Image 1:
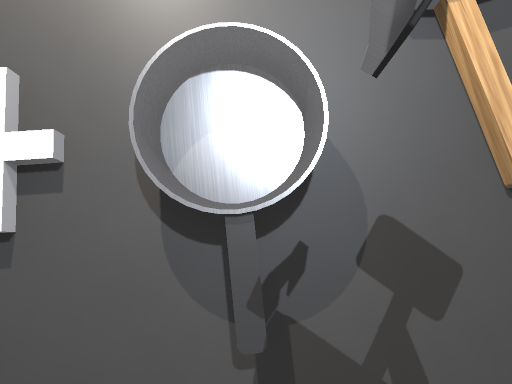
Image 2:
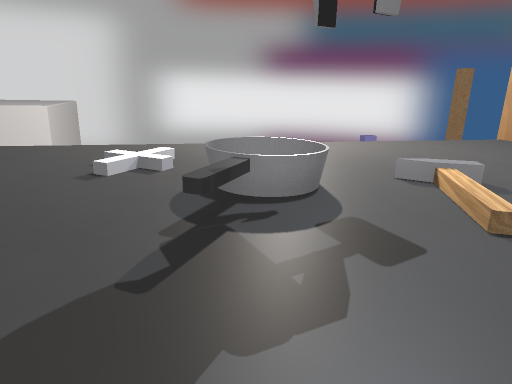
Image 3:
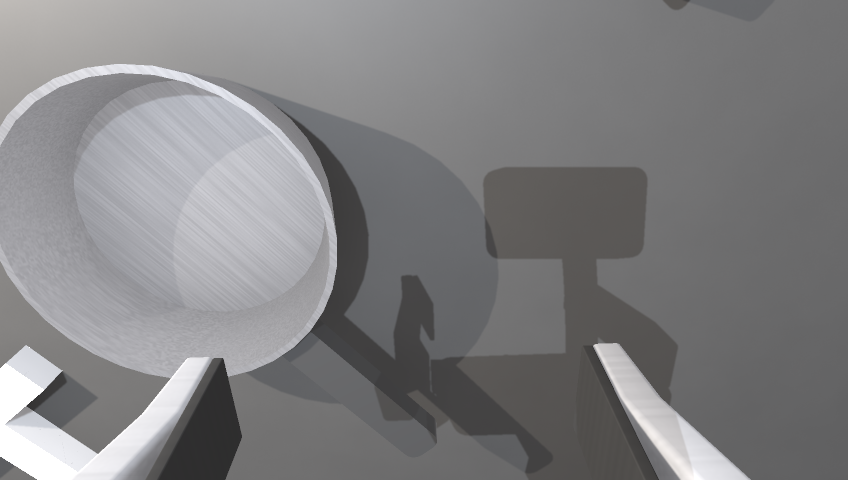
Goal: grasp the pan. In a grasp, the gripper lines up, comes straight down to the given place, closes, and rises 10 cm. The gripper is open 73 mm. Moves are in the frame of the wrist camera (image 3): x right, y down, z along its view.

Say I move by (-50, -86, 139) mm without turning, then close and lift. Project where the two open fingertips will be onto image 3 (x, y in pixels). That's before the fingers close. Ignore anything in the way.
(232, 129) and (386, 123)

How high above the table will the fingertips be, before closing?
16 mm

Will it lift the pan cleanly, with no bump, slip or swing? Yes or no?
No

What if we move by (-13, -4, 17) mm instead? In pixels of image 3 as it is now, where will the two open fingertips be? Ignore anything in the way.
(206, 359) and (504, 349)
